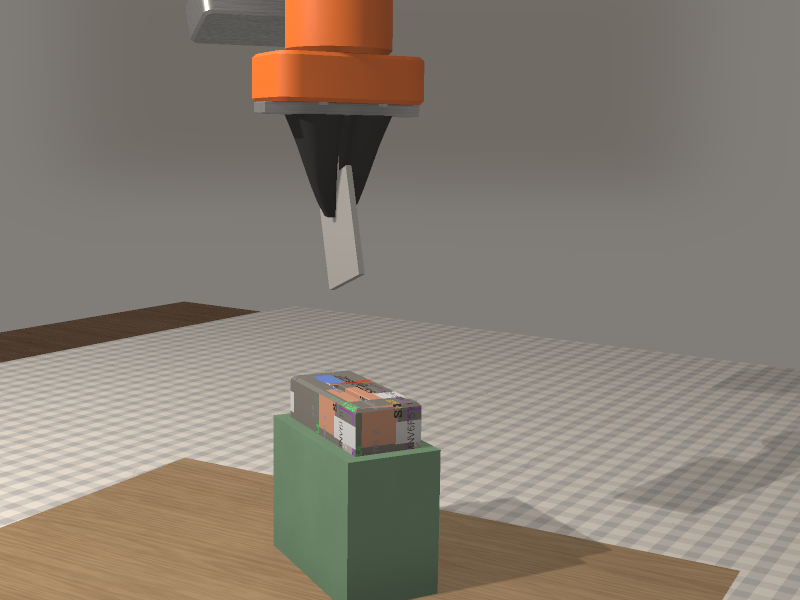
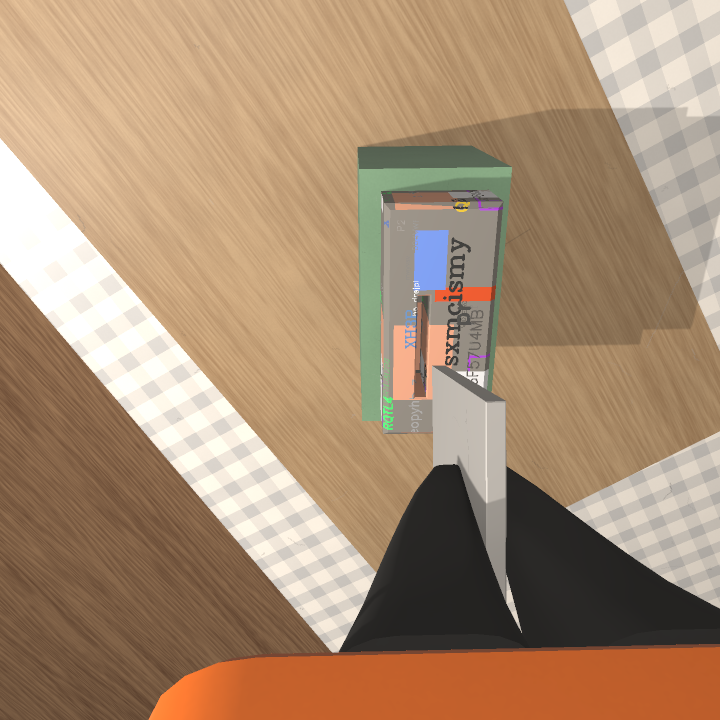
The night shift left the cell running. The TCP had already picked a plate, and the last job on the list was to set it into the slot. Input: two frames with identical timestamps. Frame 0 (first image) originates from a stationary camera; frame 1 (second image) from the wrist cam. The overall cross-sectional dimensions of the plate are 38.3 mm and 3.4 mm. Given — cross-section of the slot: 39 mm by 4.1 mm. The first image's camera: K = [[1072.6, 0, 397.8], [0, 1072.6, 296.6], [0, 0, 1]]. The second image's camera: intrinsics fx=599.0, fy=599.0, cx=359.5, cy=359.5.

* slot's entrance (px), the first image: (349, 391)
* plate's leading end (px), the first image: (346, 282)
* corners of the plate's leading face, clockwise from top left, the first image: (329, 290), (359, 274), (364, 274), (335, 289)
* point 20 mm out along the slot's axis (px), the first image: (349, 355)
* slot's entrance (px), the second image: (422, 348)
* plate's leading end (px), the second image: (439, 438)
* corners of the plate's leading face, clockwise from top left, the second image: (431, 365), (444, 365), (446, 509), (433, 509)
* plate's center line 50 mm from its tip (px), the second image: (484, 500)
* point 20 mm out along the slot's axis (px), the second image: (428, 374)
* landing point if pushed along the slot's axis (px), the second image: (416, 346)
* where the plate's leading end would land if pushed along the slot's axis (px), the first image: (345, 391)

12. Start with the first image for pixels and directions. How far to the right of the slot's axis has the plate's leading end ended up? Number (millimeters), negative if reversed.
-2.1

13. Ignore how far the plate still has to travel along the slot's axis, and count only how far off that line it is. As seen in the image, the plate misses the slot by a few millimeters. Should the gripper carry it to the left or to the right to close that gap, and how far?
To the right, 2.1 mm

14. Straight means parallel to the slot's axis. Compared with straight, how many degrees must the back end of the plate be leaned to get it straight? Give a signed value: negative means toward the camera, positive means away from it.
-18°

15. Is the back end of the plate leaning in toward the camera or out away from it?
away

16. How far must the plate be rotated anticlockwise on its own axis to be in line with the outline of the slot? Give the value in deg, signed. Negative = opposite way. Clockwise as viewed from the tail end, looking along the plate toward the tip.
0

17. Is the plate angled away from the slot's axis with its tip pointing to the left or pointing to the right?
right

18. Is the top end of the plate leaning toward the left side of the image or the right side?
Left side

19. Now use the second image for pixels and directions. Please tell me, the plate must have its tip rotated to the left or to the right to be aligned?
To the right.

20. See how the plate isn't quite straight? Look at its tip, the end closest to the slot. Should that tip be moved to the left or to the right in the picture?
Right
